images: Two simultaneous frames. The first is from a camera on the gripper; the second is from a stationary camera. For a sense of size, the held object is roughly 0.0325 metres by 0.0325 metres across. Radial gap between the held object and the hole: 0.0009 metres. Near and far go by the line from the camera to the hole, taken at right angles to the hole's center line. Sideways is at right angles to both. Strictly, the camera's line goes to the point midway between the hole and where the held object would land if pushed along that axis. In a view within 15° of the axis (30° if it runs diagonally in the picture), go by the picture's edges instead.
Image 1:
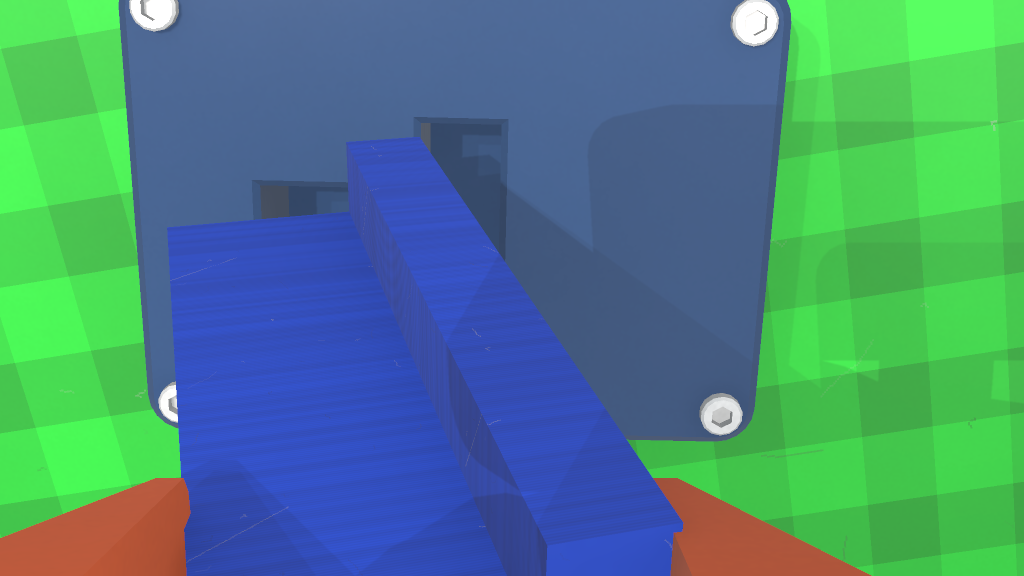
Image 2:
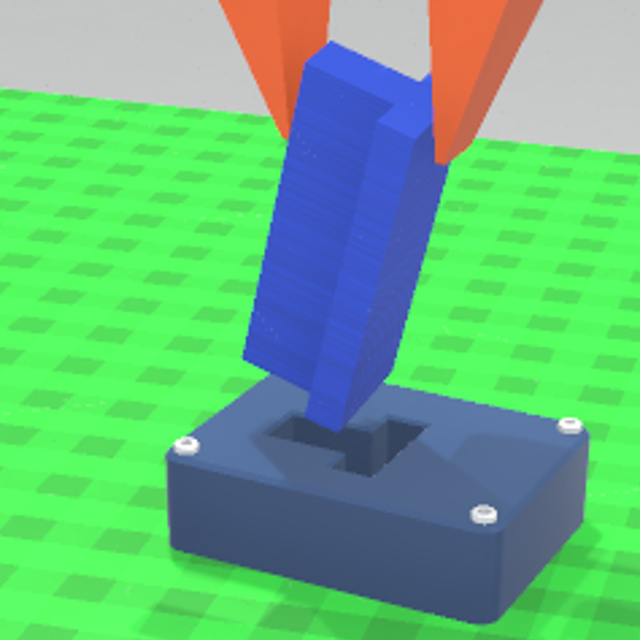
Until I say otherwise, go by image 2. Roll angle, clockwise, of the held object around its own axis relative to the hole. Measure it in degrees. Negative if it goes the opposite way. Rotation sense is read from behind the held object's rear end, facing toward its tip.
-1

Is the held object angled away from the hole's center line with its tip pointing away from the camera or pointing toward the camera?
away

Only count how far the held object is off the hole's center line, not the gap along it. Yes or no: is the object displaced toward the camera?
No

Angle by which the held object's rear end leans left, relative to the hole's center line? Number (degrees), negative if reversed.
-11

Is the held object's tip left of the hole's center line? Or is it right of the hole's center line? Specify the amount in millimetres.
7.6 mm left

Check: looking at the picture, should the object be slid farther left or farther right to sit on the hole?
Farther right
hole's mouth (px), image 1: [380, 241]
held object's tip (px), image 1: [300, 263]
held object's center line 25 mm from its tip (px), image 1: [327, 352]
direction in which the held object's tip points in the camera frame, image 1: [-0.28, -0.42, 0.86]
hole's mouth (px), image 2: [339, 435]
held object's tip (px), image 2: [309, 374]
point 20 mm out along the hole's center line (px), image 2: [339, 362]
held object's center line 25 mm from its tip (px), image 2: [329, 293]
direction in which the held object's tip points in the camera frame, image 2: [-0.24, 0.67, 0.71]
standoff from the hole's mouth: 14.7 mm
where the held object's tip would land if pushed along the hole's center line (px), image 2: [309, 427]
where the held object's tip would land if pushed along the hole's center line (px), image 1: [318, 234]
